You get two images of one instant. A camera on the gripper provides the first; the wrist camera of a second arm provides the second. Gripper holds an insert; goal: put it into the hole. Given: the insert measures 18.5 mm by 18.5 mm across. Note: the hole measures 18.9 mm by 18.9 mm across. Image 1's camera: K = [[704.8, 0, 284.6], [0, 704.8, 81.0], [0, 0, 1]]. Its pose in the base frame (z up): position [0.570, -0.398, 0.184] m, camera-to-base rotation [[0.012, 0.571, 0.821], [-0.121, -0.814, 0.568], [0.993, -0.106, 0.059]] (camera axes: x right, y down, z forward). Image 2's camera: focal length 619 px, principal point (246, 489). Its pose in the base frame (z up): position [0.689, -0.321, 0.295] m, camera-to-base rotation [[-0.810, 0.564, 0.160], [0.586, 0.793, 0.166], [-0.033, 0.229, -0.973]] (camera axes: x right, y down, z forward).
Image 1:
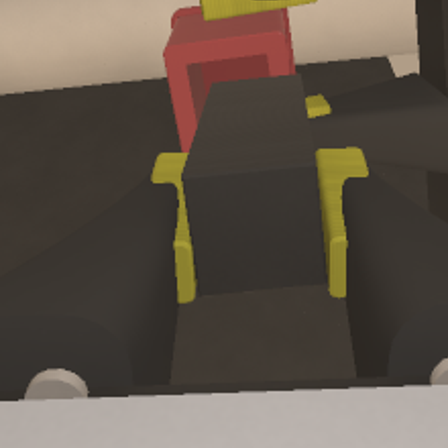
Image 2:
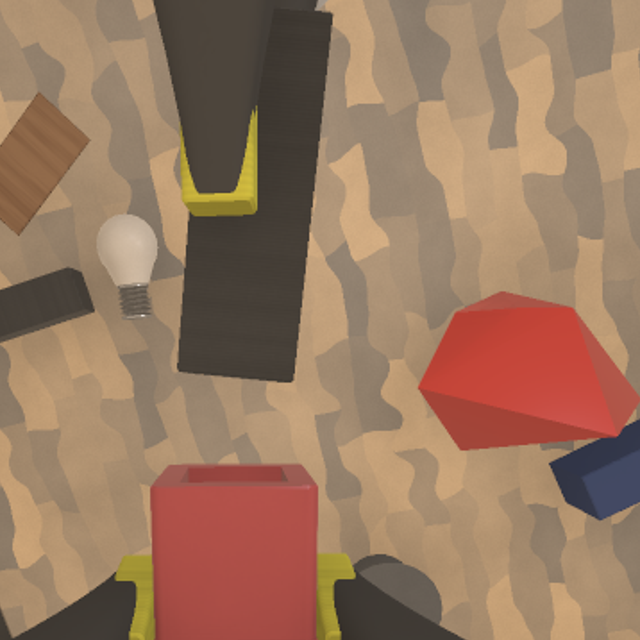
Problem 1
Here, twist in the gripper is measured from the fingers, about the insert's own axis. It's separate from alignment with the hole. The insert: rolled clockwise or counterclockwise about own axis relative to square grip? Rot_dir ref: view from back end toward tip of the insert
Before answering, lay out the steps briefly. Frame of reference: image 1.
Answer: Across its tip, its midline runs from (217, 124) to (304, 115)
Square in the fingers, that would run from (217, 120) to (304, 119)
So it's rolled about 5° counterclockwise
Answer: Counterclockwise
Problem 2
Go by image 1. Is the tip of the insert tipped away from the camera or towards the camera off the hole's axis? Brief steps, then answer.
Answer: If it were straight, the insert would be seen about 23° from end-on
It's seen about 17° from end-on
Its back end leans 23 - 17 = 6° towards the camera, so its tip points away from the camera
Answer: Away
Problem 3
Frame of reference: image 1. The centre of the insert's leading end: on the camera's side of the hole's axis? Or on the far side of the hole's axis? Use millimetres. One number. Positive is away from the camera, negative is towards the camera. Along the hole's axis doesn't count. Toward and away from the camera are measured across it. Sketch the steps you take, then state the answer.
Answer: Image 1: tip at (261, 120), hole at (232, 96)
Image 2: tip at (236, 377), hole at (234, 473)
Let g be the gap along the axis, d the offset away from image 1's camera, and s the offset to the right in image 1
s ≈ 6.5 mm
In image 1 it looks 4.3 mm out along the axis: 0.36 g + 0.93 d - 0.05 s = 4.3
In image 2 it looks 16.5 mm out along the axis: 0.99 g + 0.03 d - 0.15 s = 16.5
Solving: g = 17.7 mm, d = -1.9 mm
Answer: -1.9
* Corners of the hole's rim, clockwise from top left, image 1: (185, 64), (266, 53), (277, 128), (199, 138)
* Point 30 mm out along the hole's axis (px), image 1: (227, 151)
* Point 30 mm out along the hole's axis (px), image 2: (233, 308)
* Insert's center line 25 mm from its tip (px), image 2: (251, 225)
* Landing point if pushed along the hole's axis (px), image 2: (237, 479)
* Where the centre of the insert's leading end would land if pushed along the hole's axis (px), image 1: (260, 90)
